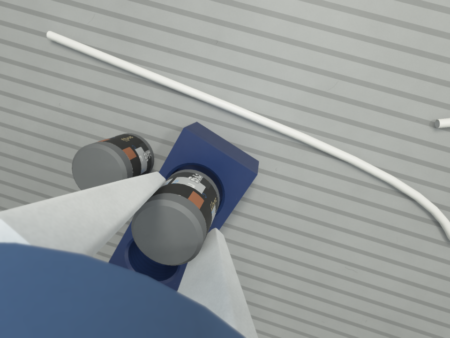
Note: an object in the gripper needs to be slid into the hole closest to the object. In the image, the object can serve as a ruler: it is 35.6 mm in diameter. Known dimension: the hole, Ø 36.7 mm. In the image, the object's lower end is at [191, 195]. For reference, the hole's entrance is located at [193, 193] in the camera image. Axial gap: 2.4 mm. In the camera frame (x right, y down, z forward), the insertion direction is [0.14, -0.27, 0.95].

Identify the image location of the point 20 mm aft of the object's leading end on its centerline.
[182, 210]
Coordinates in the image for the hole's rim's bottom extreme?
[194, 220]
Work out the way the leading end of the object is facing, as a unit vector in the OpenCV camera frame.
[0.16, -0.32, 0.93]
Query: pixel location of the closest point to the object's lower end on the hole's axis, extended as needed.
[192, 195]
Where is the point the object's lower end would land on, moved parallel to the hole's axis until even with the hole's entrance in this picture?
[192, 194]
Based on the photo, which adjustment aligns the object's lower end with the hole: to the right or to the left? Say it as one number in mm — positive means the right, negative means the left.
0.2
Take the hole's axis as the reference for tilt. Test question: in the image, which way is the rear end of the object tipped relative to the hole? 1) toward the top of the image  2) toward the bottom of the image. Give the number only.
2
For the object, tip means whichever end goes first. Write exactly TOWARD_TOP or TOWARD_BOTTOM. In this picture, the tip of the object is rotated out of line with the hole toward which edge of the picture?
TOWARD_TOP
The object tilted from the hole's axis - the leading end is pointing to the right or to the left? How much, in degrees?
right, 1°
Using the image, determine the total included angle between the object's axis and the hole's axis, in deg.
4°
